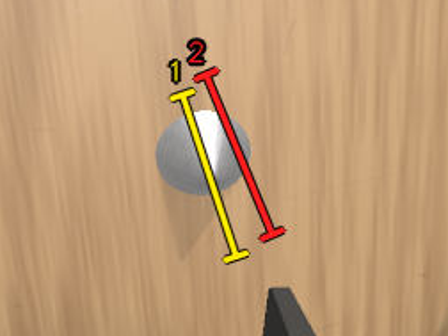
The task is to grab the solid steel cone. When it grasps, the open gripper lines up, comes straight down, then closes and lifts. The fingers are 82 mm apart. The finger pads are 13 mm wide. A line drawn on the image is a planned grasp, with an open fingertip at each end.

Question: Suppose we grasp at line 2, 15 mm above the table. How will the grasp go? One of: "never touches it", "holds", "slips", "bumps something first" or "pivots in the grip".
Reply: never touches it
